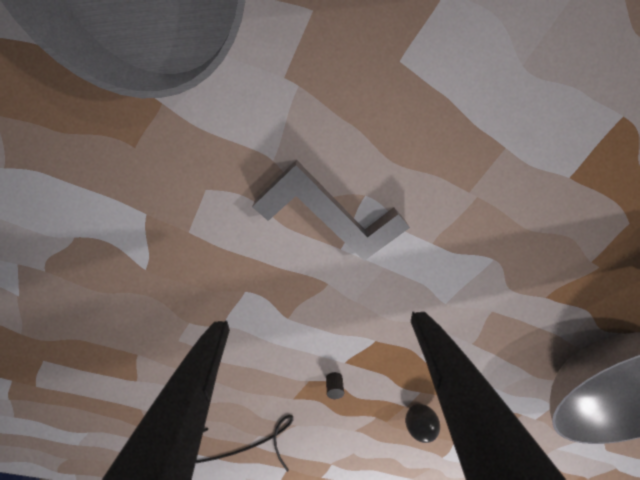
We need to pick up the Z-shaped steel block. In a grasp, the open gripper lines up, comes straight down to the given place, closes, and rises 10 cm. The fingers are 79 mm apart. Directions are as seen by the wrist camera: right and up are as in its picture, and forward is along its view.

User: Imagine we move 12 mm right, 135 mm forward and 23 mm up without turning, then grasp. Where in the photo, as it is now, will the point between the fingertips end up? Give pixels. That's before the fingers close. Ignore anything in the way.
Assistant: [333, 253]

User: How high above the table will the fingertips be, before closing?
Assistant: 2 mm

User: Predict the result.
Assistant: A finger catches its edge, and pushes it aside.
